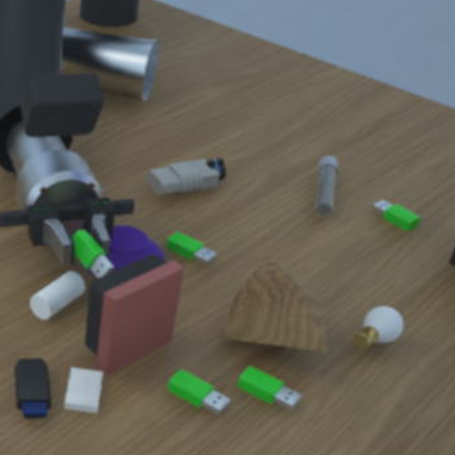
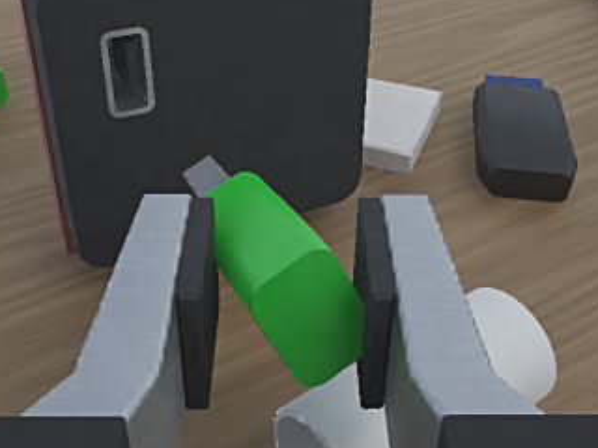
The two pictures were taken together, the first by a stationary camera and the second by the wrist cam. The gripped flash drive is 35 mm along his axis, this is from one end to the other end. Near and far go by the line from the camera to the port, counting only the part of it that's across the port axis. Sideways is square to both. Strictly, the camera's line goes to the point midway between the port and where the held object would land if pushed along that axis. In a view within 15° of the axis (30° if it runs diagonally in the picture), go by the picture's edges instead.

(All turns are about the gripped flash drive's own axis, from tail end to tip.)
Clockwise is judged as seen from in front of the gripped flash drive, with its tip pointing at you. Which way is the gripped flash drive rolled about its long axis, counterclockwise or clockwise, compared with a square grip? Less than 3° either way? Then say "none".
clockwise
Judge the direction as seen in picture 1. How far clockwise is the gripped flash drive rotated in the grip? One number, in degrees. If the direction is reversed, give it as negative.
29
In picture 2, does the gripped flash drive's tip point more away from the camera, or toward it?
away
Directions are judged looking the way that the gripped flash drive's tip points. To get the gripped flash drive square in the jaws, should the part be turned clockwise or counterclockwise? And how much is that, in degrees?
29° clockwise
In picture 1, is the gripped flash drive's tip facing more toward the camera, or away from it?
toward
